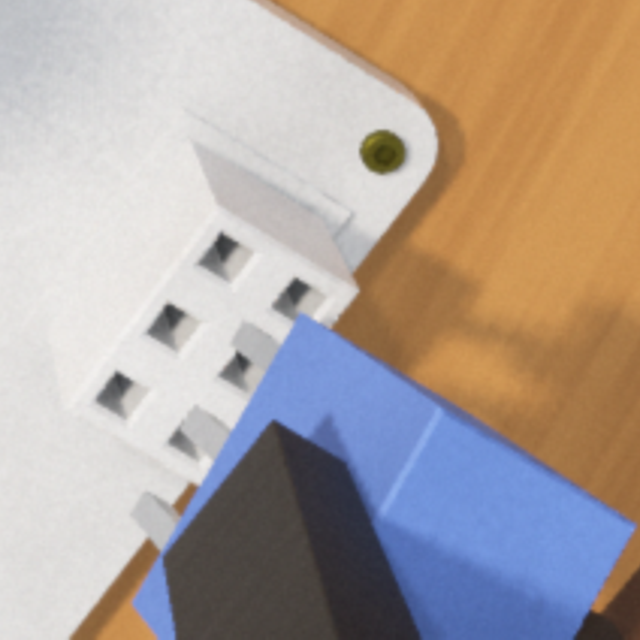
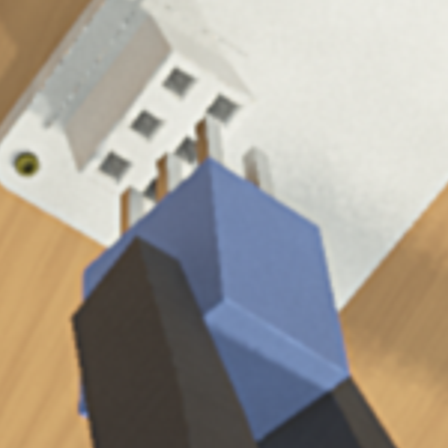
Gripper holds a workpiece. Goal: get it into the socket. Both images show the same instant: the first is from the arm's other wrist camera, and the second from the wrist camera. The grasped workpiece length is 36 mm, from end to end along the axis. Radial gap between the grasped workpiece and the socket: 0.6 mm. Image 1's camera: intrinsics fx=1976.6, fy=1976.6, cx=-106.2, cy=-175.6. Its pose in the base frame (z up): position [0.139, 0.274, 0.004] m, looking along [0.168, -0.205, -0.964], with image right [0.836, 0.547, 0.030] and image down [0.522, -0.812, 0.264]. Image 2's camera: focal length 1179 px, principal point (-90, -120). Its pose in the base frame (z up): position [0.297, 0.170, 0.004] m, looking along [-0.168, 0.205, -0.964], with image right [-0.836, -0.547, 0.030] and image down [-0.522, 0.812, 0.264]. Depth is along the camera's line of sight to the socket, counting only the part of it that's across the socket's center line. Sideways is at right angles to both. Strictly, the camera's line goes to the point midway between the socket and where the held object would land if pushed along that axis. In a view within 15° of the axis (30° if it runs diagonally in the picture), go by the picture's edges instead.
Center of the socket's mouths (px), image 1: (211, 352)
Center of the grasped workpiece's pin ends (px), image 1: (237, 445)
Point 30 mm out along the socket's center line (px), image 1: (286, 563)
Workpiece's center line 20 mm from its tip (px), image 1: (342, 541)
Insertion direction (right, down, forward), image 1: [-0.03, -0.26, 0.96]
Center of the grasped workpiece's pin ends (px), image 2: (191, 174)
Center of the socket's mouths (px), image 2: (167, 138)
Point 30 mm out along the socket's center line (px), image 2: (226, 255)
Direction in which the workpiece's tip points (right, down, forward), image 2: [0.15, -0.47, 0.87]
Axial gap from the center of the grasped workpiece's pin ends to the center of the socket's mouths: 12.7 mm
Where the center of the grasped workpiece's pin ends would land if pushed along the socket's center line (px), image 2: (169, 131)
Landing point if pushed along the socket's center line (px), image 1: (209, 364)
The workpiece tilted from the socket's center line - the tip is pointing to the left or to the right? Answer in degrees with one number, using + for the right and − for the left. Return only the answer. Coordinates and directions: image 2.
15.2
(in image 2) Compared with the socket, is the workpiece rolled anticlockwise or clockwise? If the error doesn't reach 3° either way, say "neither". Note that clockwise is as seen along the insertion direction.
neither
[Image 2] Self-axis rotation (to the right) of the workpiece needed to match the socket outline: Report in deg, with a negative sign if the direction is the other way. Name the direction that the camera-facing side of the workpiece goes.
-0.6
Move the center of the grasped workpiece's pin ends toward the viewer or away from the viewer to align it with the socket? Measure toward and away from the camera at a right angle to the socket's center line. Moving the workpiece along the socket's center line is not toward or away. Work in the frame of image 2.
Away
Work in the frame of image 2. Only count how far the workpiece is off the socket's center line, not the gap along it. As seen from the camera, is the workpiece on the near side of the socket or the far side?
near
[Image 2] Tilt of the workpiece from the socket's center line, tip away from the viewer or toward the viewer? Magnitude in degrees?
6.5° toward
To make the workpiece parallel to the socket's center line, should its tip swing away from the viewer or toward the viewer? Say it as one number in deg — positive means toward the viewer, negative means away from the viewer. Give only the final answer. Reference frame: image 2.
-6.5
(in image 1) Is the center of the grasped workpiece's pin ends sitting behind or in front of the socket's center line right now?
Behind
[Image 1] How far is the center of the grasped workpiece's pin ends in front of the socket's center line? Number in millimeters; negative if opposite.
-1.1
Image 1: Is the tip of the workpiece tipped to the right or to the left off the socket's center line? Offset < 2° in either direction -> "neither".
Left
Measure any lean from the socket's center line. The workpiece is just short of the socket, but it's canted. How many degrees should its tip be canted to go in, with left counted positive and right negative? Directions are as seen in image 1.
-14.2°
